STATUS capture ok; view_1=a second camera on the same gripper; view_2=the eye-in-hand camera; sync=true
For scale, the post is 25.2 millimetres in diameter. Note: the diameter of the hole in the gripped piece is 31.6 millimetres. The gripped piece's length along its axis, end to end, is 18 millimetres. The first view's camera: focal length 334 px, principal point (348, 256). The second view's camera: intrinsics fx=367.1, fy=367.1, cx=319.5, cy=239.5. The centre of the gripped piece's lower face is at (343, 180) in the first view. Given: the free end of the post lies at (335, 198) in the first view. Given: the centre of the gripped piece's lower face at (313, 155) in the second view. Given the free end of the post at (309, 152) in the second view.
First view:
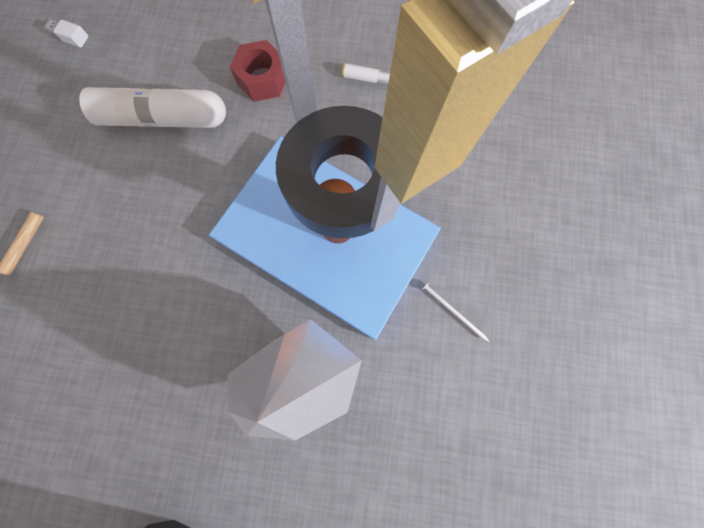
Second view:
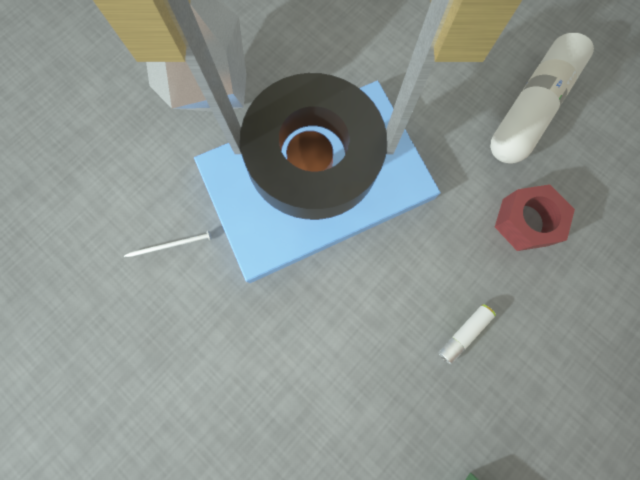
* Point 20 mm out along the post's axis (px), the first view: (333, 184)
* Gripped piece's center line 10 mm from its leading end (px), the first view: (343, 171)
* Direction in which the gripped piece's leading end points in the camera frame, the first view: [0.02, 0.24, 0.97]
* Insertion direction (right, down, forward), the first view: [0.00, 0.21, 0.98]
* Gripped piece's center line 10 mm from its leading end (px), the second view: (313, 146)
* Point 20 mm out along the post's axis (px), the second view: (308, 133)
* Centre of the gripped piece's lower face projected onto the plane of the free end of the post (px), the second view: (313, 165)
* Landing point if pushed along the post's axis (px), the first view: (343, 189)
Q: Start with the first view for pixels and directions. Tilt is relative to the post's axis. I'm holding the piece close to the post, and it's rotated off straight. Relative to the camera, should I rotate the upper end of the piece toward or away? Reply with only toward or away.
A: toward
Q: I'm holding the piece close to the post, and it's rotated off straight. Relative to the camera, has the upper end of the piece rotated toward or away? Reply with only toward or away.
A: away
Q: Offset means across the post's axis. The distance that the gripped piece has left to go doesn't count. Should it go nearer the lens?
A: Yes
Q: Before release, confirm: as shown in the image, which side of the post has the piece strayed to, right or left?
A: Right
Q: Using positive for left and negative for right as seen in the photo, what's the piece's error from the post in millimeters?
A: -5 mm
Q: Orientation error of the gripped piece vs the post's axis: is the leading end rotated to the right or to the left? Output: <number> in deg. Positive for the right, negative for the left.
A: 1
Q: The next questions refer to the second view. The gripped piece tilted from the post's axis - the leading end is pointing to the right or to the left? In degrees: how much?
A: Left, 2 degrees
